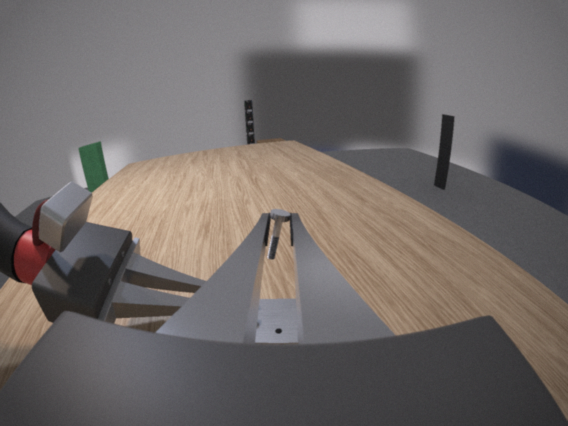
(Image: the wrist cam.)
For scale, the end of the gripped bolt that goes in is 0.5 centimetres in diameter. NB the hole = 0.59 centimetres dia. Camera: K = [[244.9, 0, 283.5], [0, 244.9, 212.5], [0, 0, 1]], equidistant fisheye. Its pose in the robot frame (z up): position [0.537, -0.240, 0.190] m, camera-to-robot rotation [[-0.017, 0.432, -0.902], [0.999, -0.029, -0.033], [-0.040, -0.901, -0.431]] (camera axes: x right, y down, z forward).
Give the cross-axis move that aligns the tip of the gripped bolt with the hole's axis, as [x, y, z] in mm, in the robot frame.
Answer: [0.4, 0.8, 0.0]
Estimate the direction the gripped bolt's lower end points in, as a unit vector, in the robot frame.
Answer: [0.12, -0.24, -0.96]
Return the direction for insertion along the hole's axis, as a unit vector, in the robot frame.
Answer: [0.00, 0.00, -1.00]
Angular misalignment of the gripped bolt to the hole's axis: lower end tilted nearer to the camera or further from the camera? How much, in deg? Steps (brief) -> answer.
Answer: Lower end at x=271, y=257
30 mm back along its center line: x=280, y=214
If it were straight, that would be at x=267, y=215
The difference has a component of 2.1 px further from the camera
At about 0.75 px/mm, that's 2.1 / 0.75 = 2.8 mm
Its top leans asin(2.8 / 30) = 5° that way, so its lower end points nearer to the camera
Final answer: 5 deg nearer
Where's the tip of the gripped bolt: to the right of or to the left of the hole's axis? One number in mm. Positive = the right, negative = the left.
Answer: -0.7
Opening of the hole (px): x=278, y=330
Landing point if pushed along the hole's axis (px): x=277, y=330
